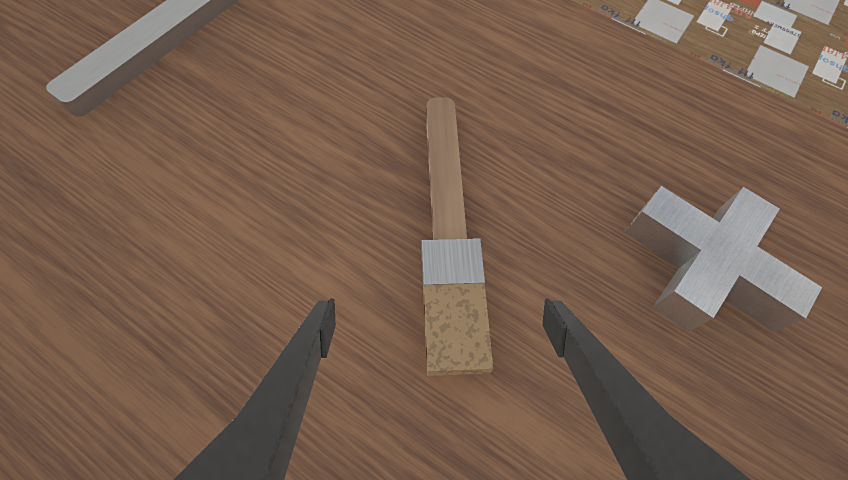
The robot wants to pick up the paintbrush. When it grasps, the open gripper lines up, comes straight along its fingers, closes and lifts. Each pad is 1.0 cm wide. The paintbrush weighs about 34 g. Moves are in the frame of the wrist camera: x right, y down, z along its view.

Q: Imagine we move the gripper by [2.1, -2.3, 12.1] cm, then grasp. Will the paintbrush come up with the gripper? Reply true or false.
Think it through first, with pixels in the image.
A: Open fingertips: [408, 241] and [529, 242]
Their height above the table: 0.5 cm
Way in: clear.
The fingers overlap it by 1.6 cm from their tips.
Width at the pads: 3.3 cm
Once gripped, the pads press on it head-on.
Weight: about 34 g
Center of mass: [449, 237]
The pads can hold that.
Answer: true

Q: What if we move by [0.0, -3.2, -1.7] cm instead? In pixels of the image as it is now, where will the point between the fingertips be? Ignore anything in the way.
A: [441, 212]

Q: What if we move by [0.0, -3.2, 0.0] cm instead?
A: [439, 214]

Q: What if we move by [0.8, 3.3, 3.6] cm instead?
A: [457, 380]

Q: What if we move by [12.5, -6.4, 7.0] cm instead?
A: [702, 153]
